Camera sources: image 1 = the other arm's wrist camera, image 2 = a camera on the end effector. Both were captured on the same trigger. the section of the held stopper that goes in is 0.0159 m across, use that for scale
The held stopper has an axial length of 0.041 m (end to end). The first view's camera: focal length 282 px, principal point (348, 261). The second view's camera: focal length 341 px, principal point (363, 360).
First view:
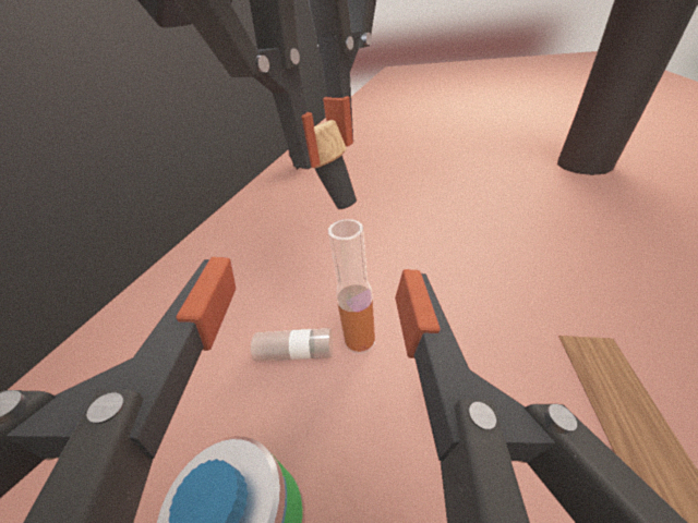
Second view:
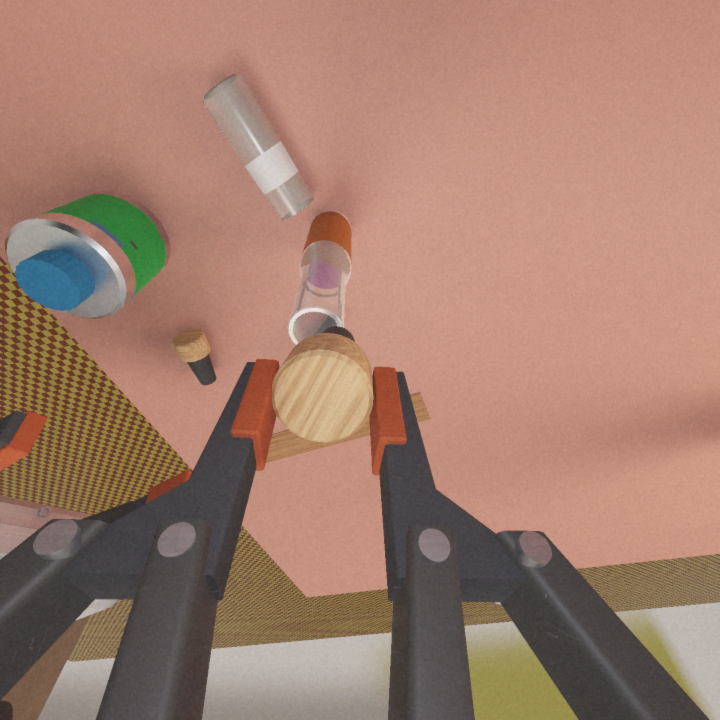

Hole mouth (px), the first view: (345, 228)
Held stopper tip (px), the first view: (346, 204)
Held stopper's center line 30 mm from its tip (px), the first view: (323, 152)
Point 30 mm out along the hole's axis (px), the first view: (338, 178)
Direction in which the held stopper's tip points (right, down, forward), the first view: [0.39, 0.77, 0.50]
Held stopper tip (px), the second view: (336, 344)
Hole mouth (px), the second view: (315, 331)
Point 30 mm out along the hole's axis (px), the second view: (307, 388)
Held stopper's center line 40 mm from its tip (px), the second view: (322, 397)
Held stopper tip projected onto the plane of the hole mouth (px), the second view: (337, 326)
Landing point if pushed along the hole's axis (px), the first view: (348, 220)
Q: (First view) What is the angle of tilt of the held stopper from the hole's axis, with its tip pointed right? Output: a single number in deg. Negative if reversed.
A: +16
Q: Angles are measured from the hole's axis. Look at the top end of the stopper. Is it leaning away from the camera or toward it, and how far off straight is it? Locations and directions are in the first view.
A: Away from the camera, 9 degrees
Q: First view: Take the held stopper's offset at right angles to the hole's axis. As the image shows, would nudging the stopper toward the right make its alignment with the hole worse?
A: Yes
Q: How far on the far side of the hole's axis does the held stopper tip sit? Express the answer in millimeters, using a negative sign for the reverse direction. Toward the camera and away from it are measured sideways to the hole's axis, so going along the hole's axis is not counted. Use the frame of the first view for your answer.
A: +8
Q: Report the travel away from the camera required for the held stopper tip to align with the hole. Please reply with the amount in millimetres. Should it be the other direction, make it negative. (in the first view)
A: -8
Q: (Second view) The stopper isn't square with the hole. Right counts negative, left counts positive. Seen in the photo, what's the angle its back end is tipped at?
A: 4°
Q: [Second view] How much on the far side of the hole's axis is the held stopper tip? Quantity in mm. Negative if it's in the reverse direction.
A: -3
